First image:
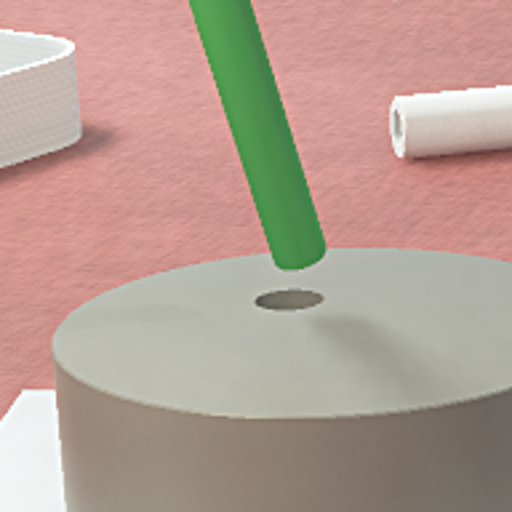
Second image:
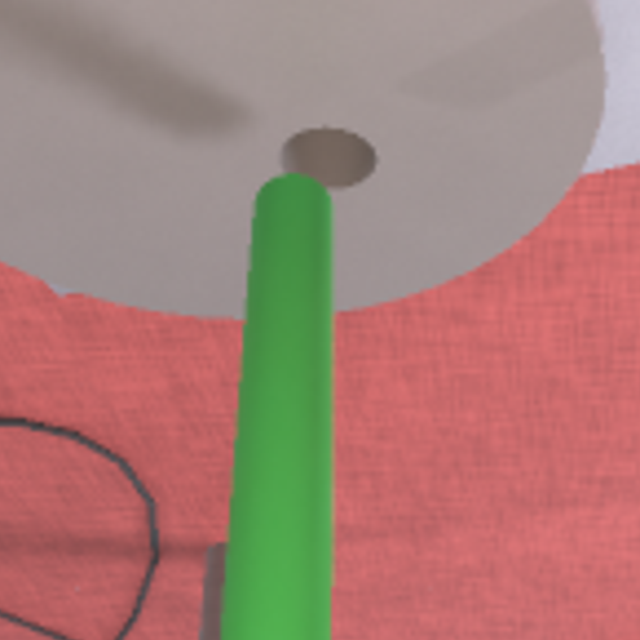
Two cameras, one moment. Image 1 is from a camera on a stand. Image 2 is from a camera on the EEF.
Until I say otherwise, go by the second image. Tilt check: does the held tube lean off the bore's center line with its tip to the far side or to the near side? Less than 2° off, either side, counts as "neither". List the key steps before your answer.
If it were straight, the held tube would be seen about 53° from end-on
It's seen about 31° from end-on
Its tail end leans 53 - 31 = 22° to the near side, so its tip points to the far side
So: far side
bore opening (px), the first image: (289, 300)
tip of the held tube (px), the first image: (300, 253)
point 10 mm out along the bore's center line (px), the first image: (286, 243)
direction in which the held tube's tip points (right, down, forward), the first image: [0.27, 0.68, 0.68]
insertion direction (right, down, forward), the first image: [0.05, 0.89, 0.46]
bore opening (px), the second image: (328, 159)
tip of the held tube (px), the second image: (293, 208)
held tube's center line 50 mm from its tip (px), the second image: (282, 482)
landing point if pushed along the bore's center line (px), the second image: (297, 149)
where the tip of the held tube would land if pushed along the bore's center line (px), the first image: (302, 305)
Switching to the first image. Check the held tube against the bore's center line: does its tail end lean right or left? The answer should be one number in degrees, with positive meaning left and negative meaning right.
+13
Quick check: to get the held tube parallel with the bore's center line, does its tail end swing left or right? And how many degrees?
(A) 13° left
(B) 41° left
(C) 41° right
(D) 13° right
D
